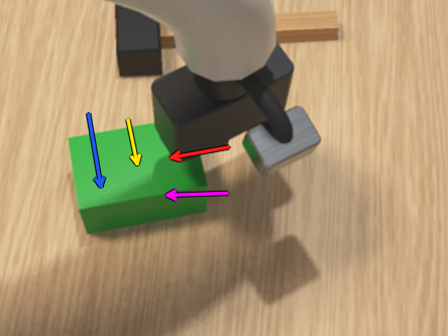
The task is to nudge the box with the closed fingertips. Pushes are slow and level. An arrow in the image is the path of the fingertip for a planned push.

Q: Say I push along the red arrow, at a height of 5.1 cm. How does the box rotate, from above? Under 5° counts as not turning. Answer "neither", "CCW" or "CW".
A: neither
